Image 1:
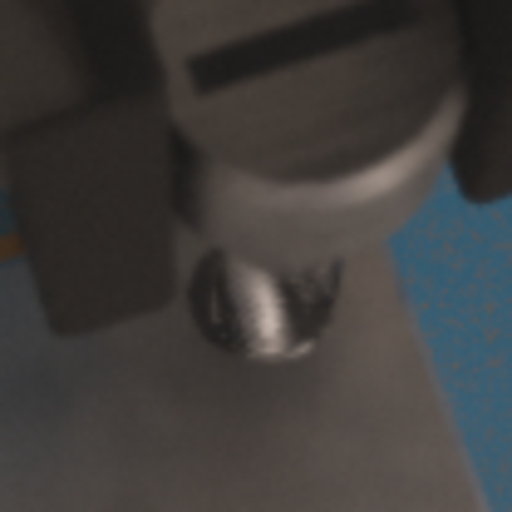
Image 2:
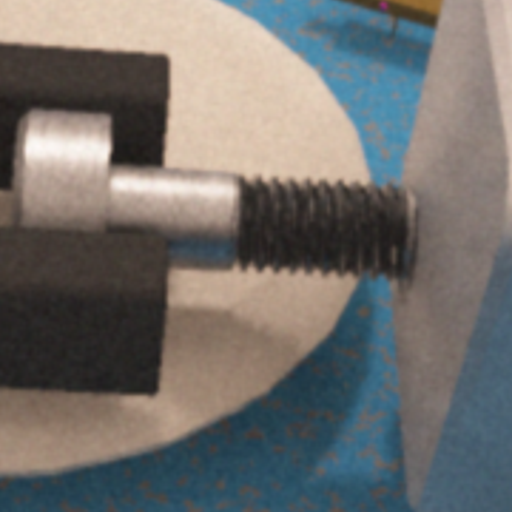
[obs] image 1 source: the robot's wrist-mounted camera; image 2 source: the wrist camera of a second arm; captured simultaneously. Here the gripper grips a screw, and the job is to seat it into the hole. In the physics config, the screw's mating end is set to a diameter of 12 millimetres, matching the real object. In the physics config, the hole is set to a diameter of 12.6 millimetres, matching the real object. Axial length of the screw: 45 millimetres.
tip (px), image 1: [271, 304]
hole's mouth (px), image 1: [253, 294]
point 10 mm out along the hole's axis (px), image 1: [260, 250]
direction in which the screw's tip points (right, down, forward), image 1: [0.08, 0.20, 0.98]
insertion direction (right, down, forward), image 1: [0.04, 0.21, 0.98]
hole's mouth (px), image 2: [407, 251]
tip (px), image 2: [406, 233]
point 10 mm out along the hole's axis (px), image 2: [323, 244]
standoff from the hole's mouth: 0.3 mm
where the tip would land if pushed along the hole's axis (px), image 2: [409, 233]
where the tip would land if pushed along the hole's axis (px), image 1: [271, 306]
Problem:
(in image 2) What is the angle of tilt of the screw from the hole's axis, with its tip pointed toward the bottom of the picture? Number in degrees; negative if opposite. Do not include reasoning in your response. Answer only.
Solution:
-1
